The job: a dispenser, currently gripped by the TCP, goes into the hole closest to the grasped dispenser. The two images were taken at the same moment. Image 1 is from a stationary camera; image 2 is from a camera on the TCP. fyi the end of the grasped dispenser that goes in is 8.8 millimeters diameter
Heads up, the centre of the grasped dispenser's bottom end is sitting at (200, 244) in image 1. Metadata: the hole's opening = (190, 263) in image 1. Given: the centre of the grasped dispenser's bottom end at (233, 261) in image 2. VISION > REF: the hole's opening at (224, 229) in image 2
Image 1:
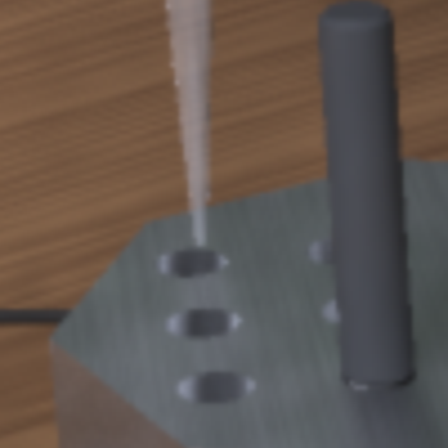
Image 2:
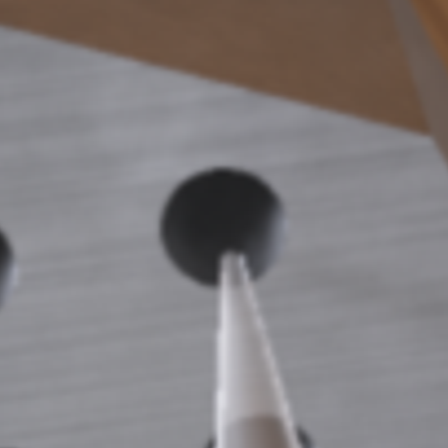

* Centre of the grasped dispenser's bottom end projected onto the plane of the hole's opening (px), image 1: (201, 261)

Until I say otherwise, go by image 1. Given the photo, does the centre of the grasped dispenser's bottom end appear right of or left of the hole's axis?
Right
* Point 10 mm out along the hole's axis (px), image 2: (228, 275)
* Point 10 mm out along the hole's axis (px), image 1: (185, 206)

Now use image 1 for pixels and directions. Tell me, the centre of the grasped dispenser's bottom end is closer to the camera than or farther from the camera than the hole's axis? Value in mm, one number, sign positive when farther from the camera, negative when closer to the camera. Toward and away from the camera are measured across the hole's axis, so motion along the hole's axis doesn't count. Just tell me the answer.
0.5

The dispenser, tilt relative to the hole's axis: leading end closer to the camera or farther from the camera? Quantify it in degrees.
1 degree closer

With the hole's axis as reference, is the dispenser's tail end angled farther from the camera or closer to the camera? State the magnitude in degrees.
1 degree farther

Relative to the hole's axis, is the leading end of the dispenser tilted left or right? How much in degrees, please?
2 degrees left

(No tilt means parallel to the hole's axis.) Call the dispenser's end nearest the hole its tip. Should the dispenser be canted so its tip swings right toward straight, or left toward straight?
Right
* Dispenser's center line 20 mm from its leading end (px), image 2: (246, 368)
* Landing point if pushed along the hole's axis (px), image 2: (231, 248)

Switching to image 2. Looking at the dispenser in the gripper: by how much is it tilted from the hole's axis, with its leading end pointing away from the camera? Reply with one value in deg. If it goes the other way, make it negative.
-2
